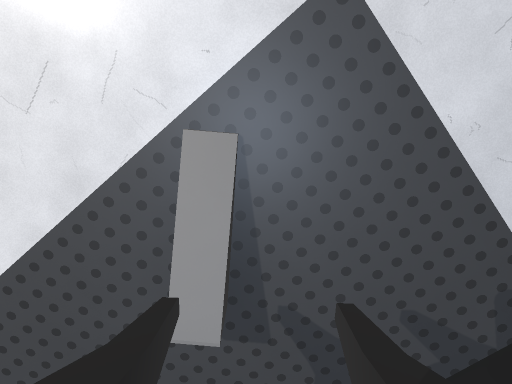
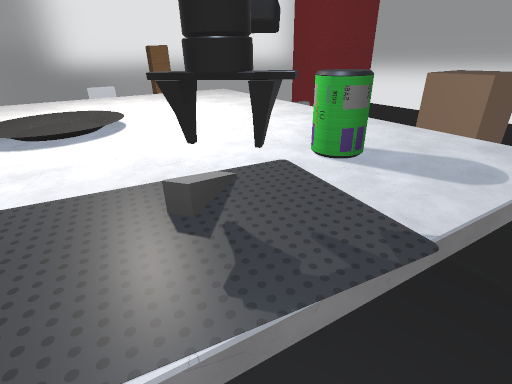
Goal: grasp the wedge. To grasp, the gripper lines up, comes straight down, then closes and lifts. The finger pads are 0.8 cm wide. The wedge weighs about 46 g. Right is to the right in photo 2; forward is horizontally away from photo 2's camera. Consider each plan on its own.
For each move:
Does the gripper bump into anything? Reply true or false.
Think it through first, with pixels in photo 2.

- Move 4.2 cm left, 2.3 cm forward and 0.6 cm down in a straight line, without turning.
Path of the gripper's tip: (224, 144) to (185, 144)
Height above the table: 5.6 cm to 5.0 cm
Nothing is in the way.
Answer: false

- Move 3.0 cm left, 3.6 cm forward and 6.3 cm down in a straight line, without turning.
Path of the gripper's tip: (224, 144) to (205, 190)
Height above the table: 5.6 cm to -0.7 cm
After 7.0 cm, a finger hits the table at (233, 187).
Answer: true

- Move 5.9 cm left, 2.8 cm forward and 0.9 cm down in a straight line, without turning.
Path of the gripper's tip: (224, 144) to (170, 146)
Height above the table: 5.6 cm to 4.7 cm
Nothing is in the way.
Answer: false

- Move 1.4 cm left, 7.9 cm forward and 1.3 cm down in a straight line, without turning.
Path of the gripper's tip: (224, 144) to (220, 136)
Height above the table: 5.6 cm to 4.3 cm
Nothing is in the way.
Answer: false
